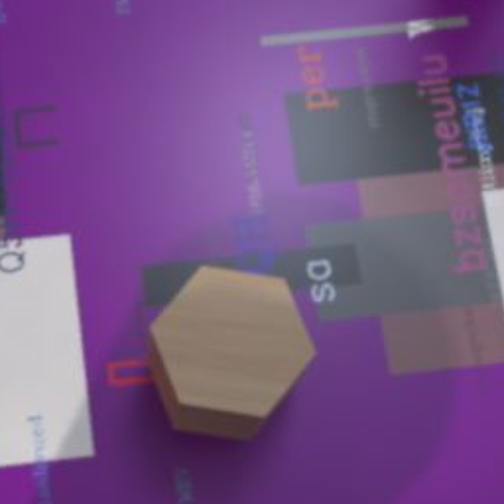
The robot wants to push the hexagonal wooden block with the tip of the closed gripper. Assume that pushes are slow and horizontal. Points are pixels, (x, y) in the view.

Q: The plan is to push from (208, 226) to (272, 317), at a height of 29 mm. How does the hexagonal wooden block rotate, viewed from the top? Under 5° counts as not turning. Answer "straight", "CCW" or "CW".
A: CW

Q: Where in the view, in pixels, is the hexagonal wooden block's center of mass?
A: (226, 357)

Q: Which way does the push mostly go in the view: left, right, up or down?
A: down
